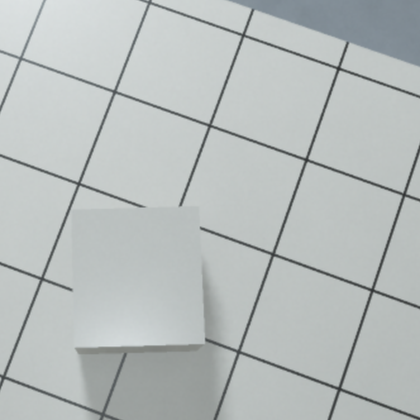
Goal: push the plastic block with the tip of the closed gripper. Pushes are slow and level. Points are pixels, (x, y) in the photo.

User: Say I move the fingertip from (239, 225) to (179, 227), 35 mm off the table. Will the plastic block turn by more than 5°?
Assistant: Yes.

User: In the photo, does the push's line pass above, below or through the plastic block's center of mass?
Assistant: Above it

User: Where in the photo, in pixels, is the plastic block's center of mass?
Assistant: (136, 283)
